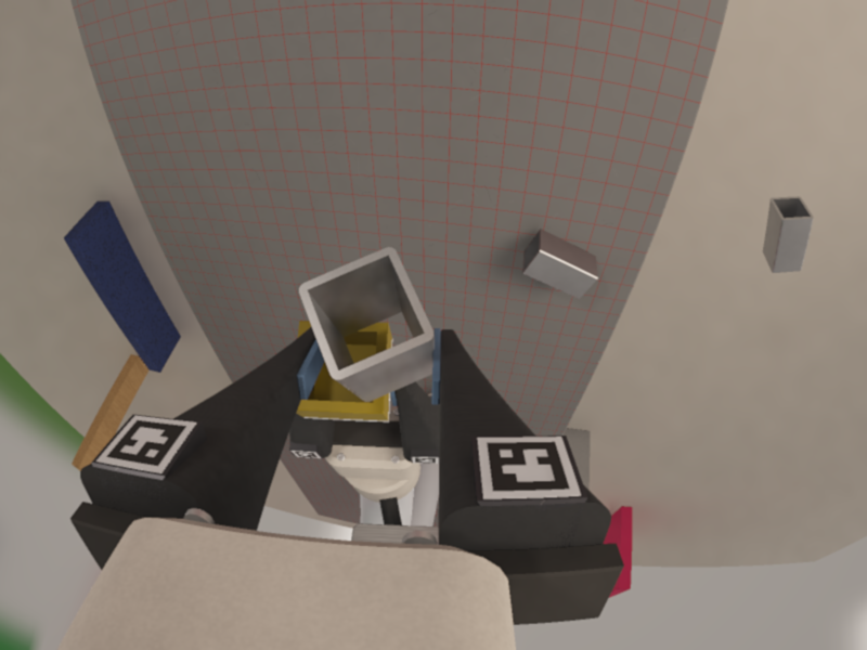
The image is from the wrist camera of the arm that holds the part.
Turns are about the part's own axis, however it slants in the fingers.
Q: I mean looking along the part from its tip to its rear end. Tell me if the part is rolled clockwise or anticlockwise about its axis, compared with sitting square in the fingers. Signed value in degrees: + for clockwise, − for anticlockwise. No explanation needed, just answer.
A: 25.4
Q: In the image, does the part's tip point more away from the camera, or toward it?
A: away
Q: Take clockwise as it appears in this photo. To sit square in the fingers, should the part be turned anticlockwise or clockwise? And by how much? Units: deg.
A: clockwise, 25.4°
